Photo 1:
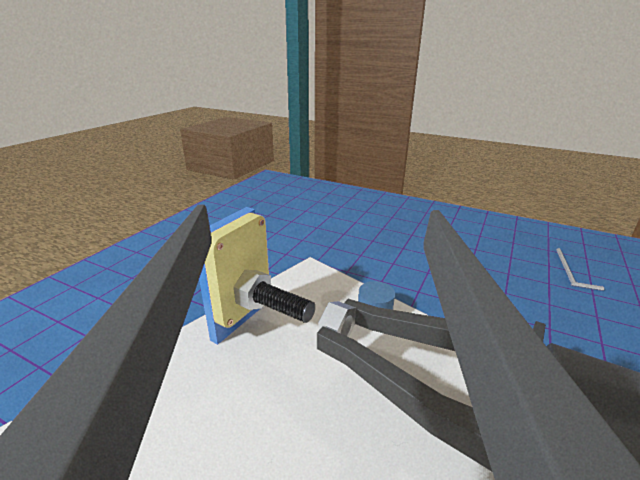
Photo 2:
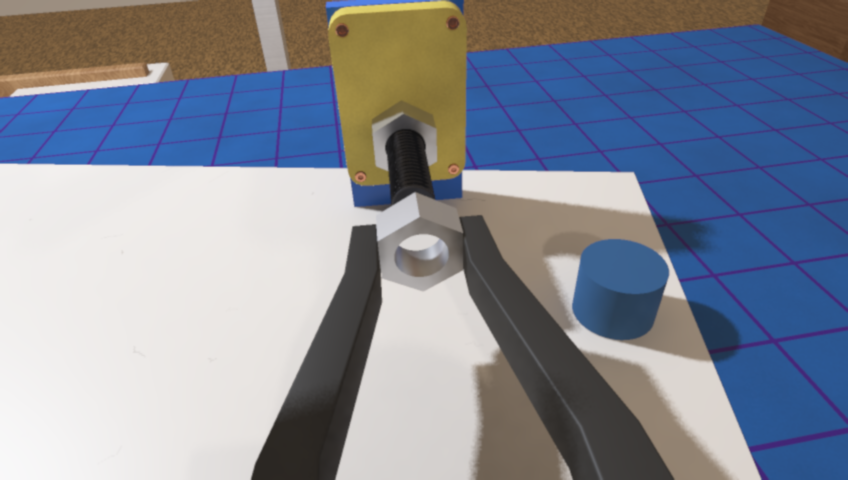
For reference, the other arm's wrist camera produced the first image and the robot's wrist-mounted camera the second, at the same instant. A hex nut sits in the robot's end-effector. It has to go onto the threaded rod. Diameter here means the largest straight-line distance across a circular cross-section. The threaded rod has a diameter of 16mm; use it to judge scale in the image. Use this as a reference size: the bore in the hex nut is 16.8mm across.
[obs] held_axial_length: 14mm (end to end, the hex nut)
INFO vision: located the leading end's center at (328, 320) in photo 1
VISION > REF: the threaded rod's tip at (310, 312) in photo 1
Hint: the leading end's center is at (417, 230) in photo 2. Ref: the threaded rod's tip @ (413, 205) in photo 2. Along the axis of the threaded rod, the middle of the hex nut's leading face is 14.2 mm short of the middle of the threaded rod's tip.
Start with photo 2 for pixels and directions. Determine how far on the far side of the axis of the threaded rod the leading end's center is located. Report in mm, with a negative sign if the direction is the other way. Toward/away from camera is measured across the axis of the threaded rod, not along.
0.1
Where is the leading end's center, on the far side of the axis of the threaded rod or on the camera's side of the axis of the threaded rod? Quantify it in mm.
far side, 0.1 mm
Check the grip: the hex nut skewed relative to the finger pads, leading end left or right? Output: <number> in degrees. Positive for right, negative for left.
-1
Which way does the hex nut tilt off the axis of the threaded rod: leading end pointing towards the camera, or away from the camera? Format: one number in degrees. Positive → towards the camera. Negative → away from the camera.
0
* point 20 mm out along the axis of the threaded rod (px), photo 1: (335, 323)
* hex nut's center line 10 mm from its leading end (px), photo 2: (420, 249)
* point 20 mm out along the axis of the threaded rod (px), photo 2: (419, 240)
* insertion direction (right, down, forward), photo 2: [-0.10, -0.61, 0.78]
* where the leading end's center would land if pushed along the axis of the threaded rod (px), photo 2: (413, 206)
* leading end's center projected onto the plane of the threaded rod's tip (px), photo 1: (309, 312)
